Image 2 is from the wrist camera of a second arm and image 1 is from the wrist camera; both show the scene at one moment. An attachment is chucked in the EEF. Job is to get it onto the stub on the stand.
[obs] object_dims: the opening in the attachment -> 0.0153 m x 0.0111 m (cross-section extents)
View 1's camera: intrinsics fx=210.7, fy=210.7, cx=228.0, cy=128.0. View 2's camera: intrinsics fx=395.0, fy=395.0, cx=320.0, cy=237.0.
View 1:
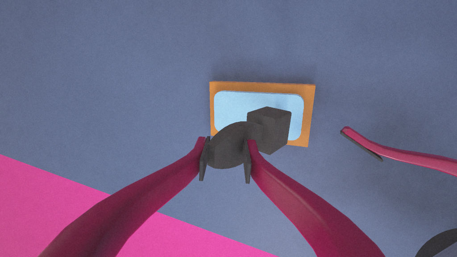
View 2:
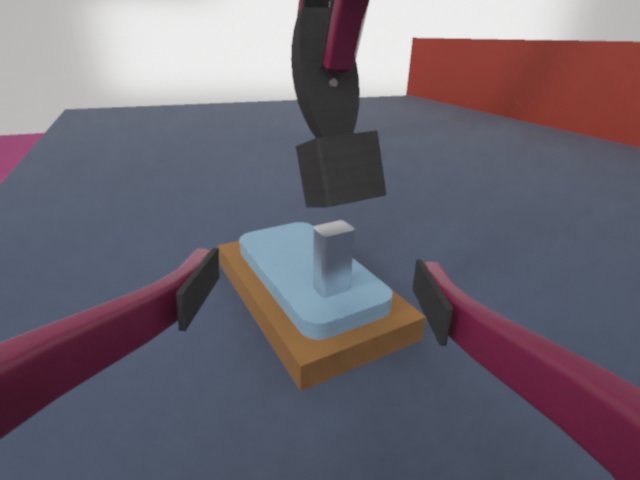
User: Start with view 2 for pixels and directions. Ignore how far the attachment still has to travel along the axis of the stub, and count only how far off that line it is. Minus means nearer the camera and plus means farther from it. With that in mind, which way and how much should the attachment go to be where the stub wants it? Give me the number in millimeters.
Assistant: -2.7 mm
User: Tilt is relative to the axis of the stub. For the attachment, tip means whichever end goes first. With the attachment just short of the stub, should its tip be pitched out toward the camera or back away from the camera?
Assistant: Back away from the camera
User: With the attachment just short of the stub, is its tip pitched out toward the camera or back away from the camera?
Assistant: Out toward the camera
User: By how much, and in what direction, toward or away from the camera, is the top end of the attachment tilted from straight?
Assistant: 17.9° away from the camera
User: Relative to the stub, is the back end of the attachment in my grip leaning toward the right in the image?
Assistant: No
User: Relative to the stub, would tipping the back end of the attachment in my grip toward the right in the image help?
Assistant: Yes
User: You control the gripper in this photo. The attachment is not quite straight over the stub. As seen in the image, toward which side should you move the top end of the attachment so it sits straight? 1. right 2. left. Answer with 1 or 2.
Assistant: 1
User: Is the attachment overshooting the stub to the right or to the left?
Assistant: right
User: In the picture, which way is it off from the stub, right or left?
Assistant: right
